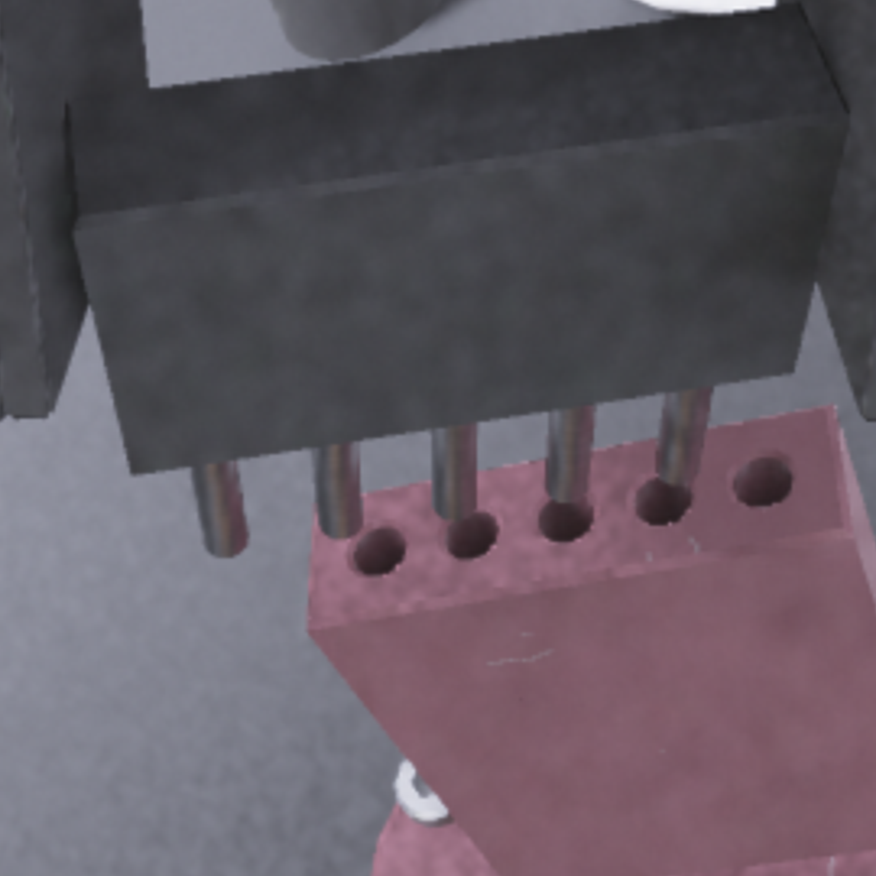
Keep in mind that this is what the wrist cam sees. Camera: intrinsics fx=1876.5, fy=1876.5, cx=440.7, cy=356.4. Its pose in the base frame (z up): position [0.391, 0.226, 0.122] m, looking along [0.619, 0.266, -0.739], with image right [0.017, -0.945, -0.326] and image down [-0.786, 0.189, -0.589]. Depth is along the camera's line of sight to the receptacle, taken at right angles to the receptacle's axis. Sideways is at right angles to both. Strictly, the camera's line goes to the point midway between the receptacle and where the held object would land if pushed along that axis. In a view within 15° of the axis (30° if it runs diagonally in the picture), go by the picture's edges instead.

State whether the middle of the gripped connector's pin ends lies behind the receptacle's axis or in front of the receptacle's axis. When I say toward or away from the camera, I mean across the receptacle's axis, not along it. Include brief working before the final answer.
Bottom at (454, 502), receptacle at (564, 514)
Gap along the axis ≈ 12.1 mm
Pushed straight in, it lands at (533, 633)
Its miss has a component of 88.7 px toward the viewer
Scale that way ≈ 16.5 px/mm
Offset = 88.7 / 16.5 = 5.4 mm
=> in front
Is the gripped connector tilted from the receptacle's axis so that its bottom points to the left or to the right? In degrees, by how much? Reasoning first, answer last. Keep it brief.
Bottom at (454, 502)
20 mm back along its center line: (454, 195)
If it were straight, that would be at (278, 210)
The difference has a component of 161.2 px to the right
At about 27.65 px/mm, that's 161.2 / 27.65 = 5.8 mm
Its top leans asin(5.8 / 20) = 17° that way, so its bottom points to the left
=> 17° left
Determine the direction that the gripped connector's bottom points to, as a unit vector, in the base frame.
[0.01, 0.32, -0.95]
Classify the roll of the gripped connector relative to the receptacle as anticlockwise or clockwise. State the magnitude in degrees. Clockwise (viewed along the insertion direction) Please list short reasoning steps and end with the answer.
Across its bottom, its midline runs from (204, 542) to (696, 463)
Matched to the receptacle, that would run from (203, 501) to (705, 503)
So it's rolled about 11° anticlockwise
=> 11° anticlockwise
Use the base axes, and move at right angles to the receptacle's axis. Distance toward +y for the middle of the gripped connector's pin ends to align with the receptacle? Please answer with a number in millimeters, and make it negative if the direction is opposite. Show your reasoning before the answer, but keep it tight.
Move to the right ≈ 4.3 mm, along [0.40, -0.91, 0.00]
Move away from the viewer ≈ 5.4 mm, along [0.91, 0.40, 0.00]
y: 4.3 × -0.91 + 5.4 × 0.4 = -1.8 mm
=> -1.8
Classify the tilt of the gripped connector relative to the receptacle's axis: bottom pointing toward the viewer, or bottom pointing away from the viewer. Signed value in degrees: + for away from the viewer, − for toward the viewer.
8
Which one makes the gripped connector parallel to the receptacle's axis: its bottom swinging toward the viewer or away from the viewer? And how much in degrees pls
8° toward
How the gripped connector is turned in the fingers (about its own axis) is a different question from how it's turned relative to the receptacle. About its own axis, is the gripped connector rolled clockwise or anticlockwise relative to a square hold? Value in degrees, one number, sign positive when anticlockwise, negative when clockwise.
11
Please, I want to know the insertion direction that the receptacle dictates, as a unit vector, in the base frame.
[0.00, 0.00, -1.00]
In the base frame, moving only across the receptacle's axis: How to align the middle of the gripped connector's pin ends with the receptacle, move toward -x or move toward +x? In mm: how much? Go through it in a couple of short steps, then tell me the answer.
Move to the right ≈ 4.3 mm, along [0.40, -0.91, 0.00]
Move away from the viewer ≈ 5.4 mm, along [0.91, 0.40, 0.00]
x: 4.3 × 0.4 + 5.4 × 0.91 = 6.6 mm
=> 6.6 mm +x
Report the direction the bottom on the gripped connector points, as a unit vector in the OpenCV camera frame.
[0.00, 0.61, 0.79]
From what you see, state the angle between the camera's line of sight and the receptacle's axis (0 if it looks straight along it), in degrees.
36
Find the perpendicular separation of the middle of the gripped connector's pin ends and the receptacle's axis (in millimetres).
6.9
